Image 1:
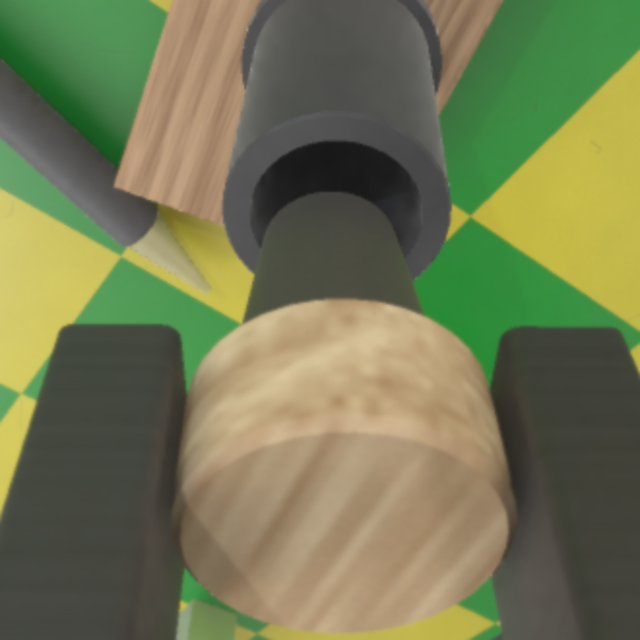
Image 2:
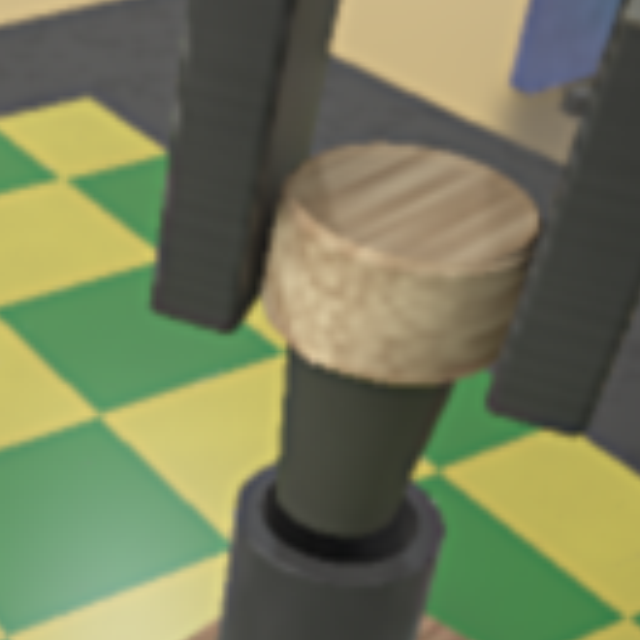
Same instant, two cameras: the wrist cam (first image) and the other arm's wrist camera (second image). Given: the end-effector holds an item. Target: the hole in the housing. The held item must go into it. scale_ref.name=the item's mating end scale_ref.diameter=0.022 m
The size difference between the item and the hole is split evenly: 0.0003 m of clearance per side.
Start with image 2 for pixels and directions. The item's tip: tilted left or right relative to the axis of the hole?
Left

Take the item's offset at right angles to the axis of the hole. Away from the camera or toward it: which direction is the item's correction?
Away from the camera.
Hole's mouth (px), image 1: x=335, y=217
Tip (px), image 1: x=329, y=248
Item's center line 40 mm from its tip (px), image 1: x=341, y=498
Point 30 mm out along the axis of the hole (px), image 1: x=330, y=376
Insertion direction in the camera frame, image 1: [0.06, -0.63, 0.77]
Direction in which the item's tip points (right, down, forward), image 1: [0.01, -0.63, 0.78]
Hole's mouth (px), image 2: x=339, y=513
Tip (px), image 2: x=335, y=495
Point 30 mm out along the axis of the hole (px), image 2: x=375, y=331
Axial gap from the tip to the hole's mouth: 4.4 mm
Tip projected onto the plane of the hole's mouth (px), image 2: x=331, y=519
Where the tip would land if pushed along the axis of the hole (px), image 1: x=330, y=229
